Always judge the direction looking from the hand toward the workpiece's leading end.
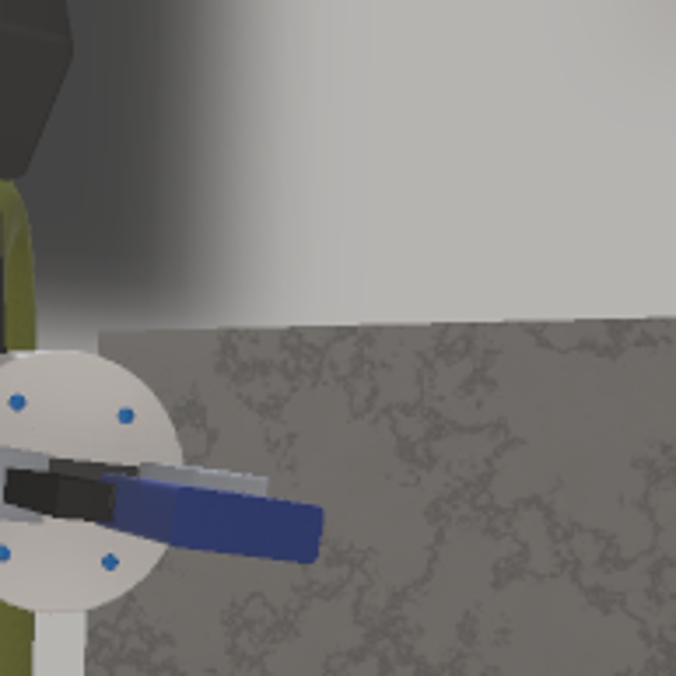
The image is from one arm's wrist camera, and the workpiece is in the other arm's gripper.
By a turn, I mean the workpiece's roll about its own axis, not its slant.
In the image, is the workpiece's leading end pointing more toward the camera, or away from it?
Toward
